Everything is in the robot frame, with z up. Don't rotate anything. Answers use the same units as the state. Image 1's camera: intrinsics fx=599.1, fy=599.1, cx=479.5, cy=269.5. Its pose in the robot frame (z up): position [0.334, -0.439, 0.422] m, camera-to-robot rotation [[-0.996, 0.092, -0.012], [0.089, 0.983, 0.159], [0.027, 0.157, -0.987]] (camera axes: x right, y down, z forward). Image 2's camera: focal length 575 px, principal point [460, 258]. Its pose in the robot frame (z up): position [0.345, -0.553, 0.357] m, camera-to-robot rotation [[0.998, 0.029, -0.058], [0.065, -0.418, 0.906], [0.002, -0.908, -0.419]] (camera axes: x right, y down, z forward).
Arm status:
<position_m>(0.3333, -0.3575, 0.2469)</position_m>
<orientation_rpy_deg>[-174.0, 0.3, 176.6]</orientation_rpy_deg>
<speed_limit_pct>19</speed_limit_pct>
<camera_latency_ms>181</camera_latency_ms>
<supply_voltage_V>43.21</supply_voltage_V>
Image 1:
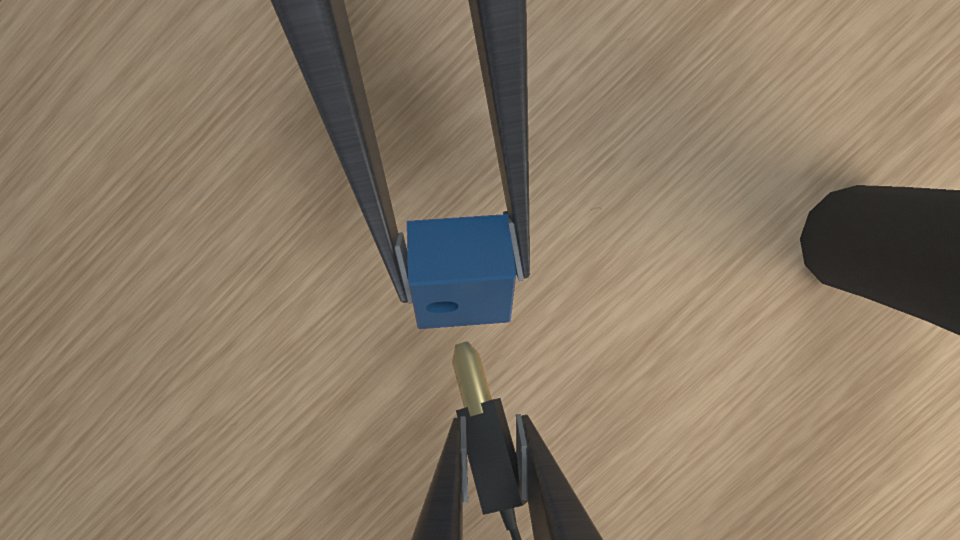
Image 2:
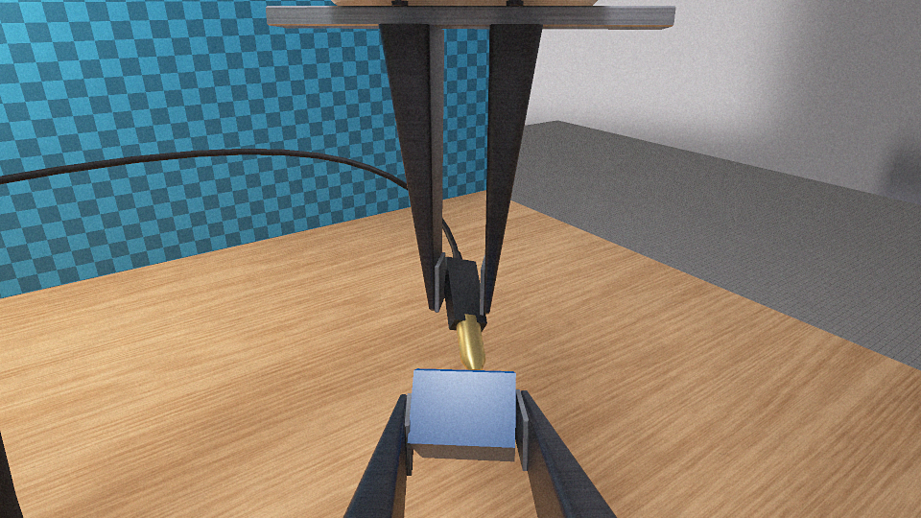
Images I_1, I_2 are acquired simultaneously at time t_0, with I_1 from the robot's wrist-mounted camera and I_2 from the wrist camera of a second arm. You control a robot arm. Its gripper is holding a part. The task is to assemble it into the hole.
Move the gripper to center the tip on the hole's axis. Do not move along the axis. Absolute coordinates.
(0.3380, -0.3656, 0.2569)
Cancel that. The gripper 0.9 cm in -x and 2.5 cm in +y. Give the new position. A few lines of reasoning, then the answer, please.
Now at (0.3333, -0.3575, 0.2469)
Move by (-0.0090, 0.0250, 0.0000)
x: 0.3333 - 0.0090 = 0.3243
y: -0.3575 + 0.0250 = -0.3325
z: 0.2469 + 0.0000 = 0.2469
Answer: (0.3243, -0.3325, 0.2469)
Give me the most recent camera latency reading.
181 ms
